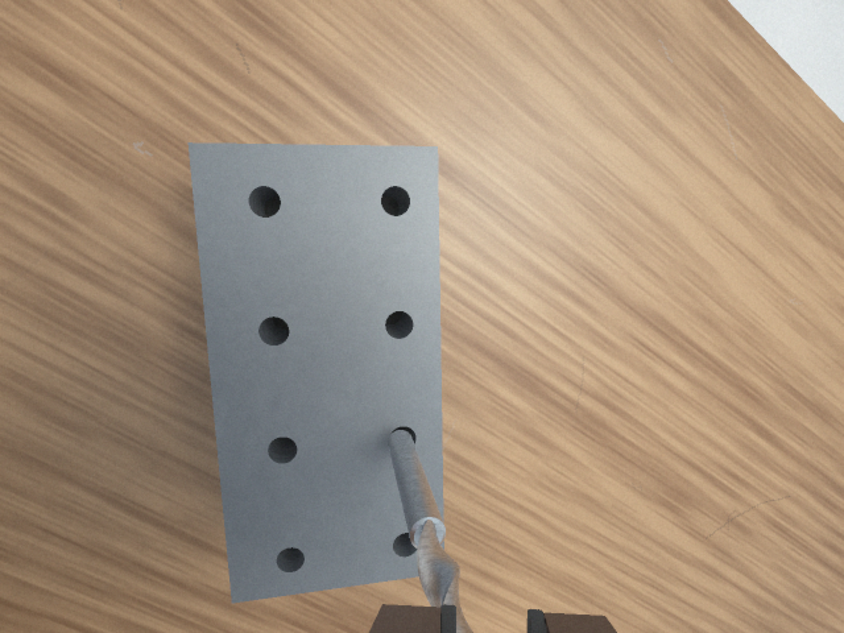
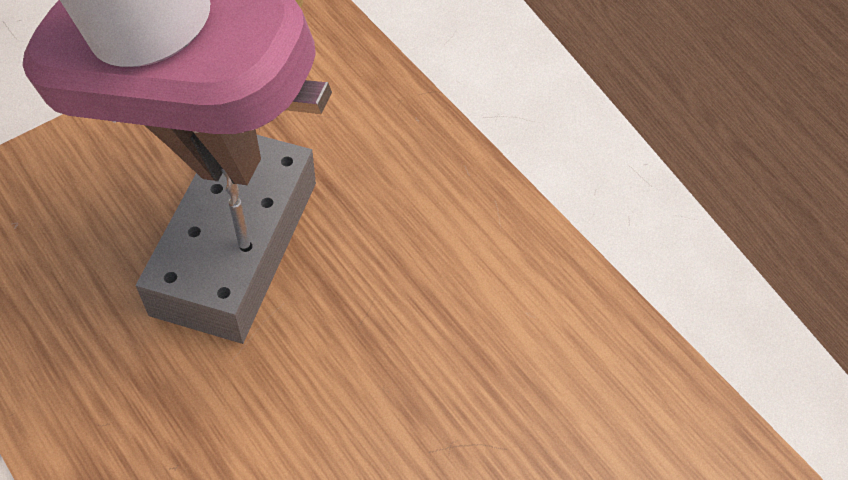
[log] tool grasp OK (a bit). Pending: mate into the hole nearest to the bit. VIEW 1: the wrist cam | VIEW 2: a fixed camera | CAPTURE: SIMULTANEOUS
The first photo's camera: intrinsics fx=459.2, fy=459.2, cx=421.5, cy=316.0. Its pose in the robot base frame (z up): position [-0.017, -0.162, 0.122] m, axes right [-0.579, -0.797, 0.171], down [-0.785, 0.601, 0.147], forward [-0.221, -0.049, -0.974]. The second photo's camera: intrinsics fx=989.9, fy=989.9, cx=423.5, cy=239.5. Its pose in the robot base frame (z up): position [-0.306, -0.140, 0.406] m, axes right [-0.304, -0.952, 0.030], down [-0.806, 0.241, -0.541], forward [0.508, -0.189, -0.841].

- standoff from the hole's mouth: 1.2 mm
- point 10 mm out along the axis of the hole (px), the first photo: (409, 460)
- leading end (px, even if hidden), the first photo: (399, 440)
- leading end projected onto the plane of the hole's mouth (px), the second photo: (244, 245)
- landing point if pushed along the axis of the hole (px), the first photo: (399, 438)
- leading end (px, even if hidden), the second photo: (244, 244)
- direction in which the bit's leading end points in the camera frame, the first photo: [-0.17, -0.15, 0.97]
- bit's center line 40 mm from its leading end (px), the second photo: (232, 192)
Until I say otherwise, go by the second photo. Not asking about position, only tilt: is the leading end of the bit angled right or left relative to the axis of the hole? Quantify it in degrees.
0°
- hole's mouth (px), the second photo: (246, 246)
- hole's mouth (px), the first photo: (402, 439)
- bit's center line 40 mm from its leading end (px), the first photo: (438, 567)
